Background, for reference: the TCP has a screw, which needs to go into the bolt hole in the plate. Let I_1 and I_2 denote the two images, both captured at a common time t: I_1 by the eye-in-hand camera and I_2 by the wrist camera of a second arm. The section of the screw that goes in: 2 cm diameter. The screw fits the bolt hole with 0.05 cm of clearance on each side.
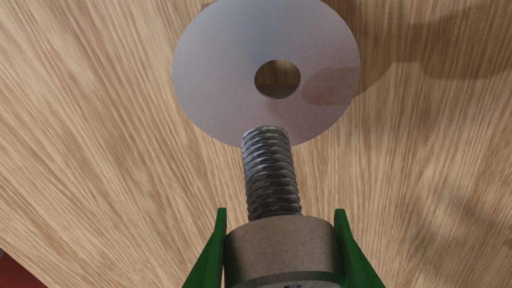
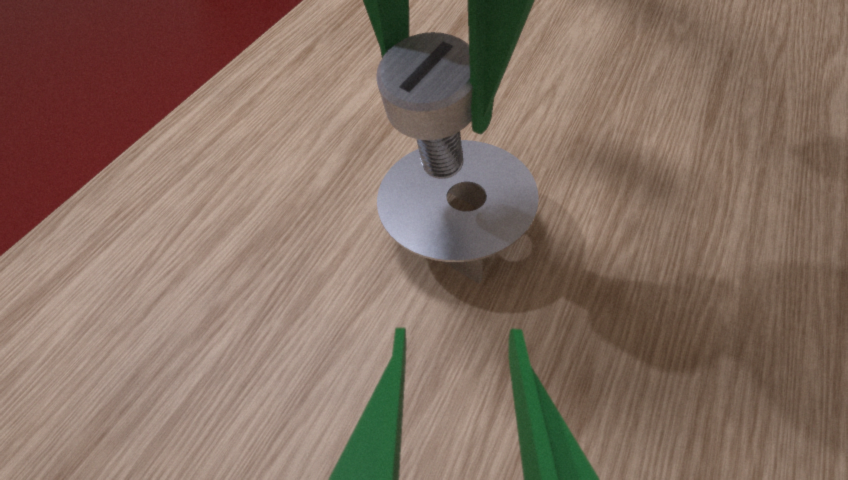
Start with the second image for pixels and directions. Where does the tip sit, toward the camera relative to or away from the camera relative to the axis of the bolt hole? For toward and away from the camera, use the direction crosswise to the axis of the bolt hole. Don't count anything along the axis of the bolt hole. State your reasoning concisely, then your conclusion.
The second image: tip at [442, 162], bolt hole at [466, 196]
The first image: tip at [264, 138], bolt hole at [277, 80]
Let g be the gap along the axis, d the offset away from the second image's camera, and s the offset to the right in the second image
s ≈ -11.0 mm
In the second image it looks 16.1 mm out along the axis: 0.67 g + 0.74 d + 0.02 s = 16.1
In the first image it looks 22.6 mm out along the axis: 0.54 g - 0.74 d - 0.39 s = 22.6
Solving: g = 28.6 mm, d = -3.9 mm
So: toward
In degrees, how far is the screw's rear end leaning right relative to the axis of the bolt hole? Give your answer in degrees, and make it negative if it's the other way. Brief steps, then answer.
Tip at [442, 162]
50 mm back along its center line: [430, 88]
If it were straight, that would be at [436, 70]
The difference has a component of 6.6 px left
At about 2.57 px/mm, that's 6.6 / 2.57 = 2.6 mm
Its rear end leans asin(2.6 / 50) = 3° that way, so its tip points right
So: -3
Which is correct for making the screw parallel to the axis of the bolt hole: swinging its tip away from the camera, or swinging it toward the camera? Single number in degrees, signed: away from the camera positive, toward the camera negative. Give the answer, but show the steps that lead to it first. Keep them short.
Tip at [442, 162]
50 mm back along its center line: [430, 88]
If it were straight, that would be at [436, 70]
The difference has a component of 15.6 px toward the camera
At about 1.55 px/mm, that's 15.6 / 1.55 = 10.1 mm
Its rear end leans asin(10.1 / 50) = 12° that way, so its tip points away from the camera
So: -12
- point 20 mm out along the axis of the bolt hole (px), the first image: [280, 107]
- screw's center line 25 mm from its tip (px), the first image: [272, 192]
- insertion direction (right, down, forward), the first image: [-0.02, -0.68, 0.73]
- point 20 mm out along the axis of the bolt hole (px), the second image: [466, 168]
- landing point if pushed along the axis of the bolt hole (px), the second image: [445, 202]
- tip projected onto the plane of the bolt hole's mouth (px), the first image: [262, 97]
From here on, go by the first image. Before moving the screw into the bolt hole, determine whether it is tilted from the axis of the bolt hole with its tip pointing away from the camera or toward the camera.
toward
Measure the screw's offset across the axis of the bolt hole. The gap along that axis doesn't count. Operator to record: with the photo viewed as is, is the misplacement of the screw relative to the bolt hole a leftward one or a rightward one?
Leftward
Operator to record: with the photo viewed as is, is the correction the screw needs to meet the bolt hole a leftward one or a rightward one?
Rightward
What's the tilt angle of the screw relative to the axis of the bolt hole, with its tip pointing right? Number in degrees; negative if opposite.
-3
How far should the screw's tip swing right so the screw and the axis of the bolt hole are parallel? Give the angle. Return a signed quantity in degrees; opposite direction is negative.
3
